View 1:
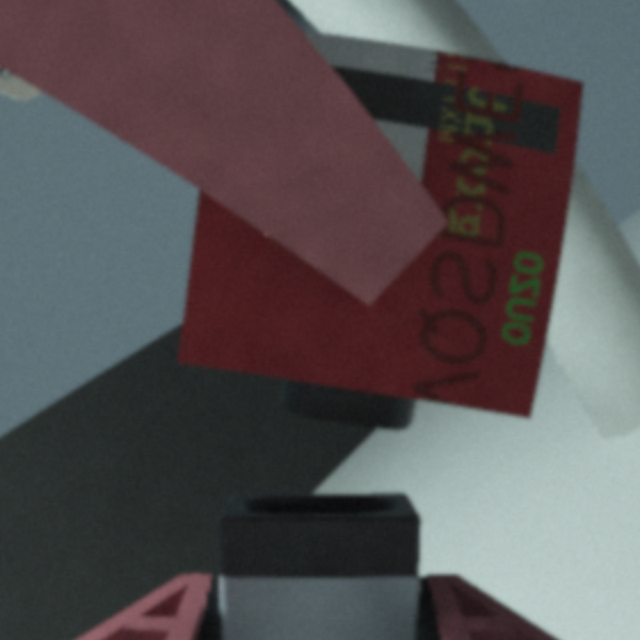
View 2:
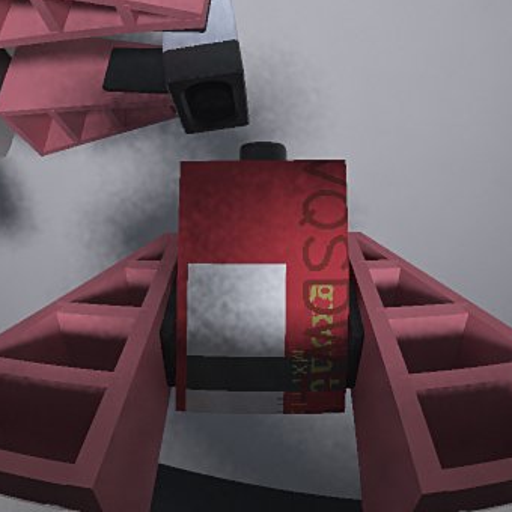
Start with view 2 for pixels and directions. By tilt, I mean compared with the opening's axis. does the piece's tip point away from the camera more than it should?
no
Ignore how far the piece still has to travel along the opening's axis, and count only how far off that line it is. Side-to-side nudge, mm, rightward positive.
-9.2 mm
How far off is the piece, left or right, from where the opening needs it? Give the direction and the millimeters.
9.2 mm right
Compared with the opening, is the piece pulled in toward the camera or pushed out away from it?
Pushed out
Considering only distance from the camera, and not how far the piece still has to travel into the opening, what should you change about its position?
Move it closer to the camera
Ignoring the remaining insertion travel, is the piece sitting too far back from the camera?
Yes.
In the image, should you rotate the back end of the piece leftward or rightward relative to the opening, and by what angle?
Rightward, 8.0°
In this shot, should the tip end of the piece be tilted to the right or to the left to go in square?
It should be tilted to the left.
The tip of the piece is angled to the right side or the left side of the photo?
It is angled to the right side.
